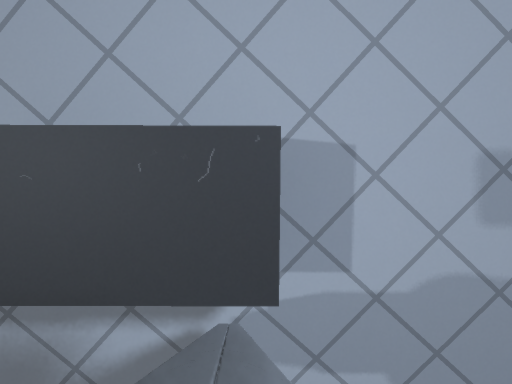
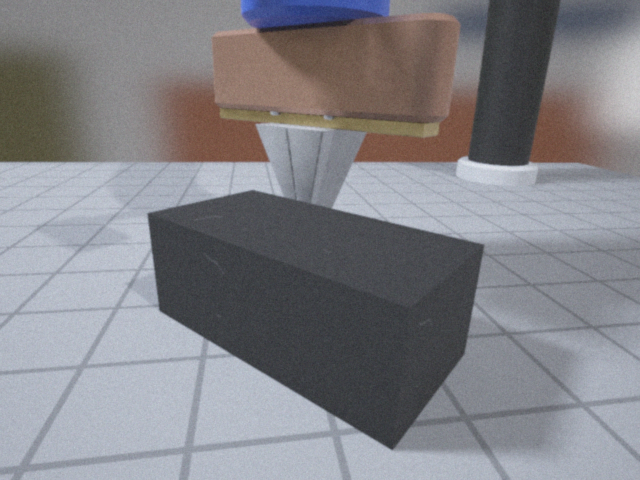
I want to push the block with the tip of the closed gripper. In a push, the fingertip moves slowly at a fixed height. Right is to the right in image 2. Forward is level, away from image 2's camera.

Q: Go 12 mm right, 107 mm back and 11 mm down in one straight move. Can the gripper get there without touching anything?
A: No
